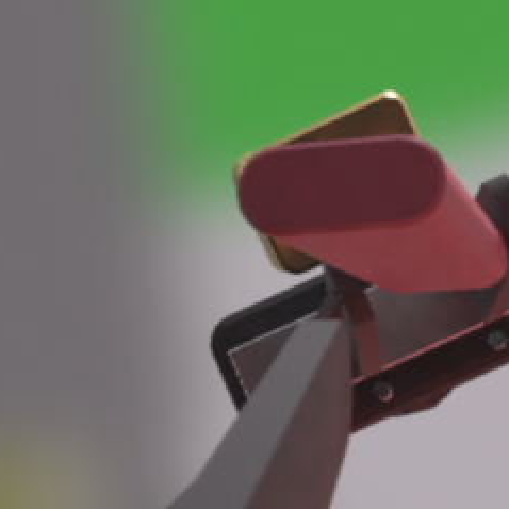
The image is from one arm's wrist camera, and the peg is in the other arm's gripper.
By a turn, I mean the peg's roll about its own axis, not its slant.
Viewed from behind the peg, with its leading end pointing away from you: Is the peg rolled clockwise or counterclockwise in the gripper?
counterclockwise
